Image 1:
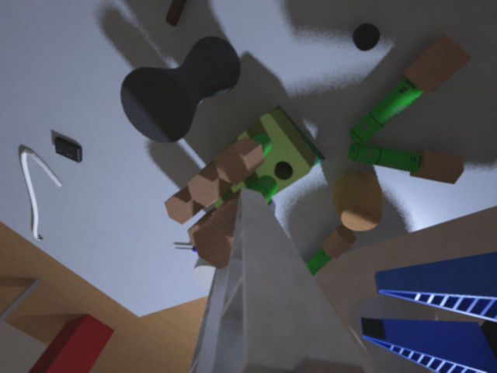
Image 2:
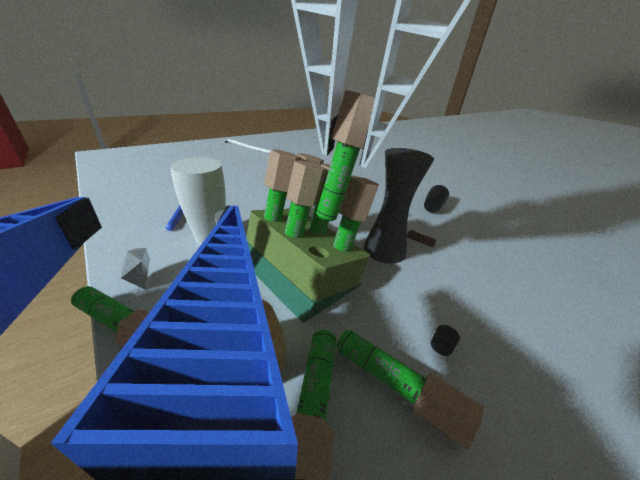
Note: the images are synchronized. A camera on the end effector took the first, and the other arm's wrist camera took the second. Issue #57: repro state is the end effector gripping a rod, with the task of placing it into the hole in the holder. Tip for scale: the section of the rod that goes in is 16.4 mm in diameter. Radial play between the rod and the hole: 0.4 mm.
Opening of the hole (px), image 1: [283, 170]
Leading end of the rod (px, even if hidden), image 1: [267, 184]
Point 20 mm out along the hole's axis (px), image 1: [276, 179]
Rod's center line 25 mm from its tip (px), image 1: [256, 197]
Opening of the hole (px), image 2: [318, 251]
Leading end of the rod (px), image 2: [325, 217]
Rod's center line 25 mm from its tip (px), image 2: [335, 186]
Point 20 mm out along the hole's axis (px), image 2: [325, 229]
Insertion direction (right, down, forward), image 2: [-0.26, 0.88, 0.40]
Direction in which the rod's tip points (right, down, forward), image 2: [-0.28, 0.87, 0.40]
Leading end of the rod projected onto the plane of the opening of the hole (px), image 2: [316, 248]
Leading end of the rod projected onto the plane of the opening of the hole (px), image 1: [278, 172]
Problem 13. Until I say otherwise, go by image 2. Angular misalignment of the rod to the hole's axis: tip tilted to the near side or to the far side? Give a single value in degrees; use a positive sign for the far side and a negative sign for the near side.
0
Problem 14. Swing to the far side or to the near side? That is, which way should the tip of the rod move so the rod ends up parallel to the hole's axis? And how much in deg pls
0°
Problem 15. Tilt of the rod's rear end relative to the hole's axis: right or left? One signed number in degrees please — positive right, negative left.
1
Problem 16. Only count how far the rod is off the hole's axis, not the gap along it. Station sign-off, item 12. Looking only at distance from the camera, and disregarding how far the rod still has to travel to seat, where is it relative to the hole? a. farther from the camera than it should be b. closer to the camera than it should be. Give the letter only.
a
